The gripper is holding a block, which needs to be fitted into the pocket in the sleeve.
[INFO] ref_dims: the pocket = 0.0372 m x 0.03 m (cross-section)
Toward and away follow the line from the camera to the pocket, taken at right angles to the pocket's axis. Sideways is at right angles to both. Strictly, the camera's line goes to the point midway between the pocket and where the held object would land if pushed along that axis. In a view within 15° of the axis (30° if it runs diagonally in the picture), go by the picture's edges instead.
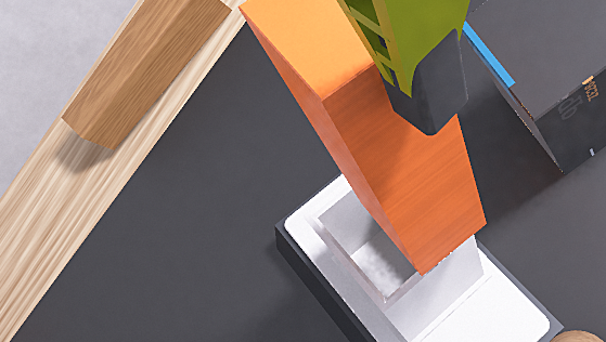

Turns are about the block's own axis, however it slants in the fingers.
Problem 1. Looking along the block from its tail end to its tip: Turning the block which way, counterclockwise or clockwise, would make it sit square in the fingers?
Counterclockwise
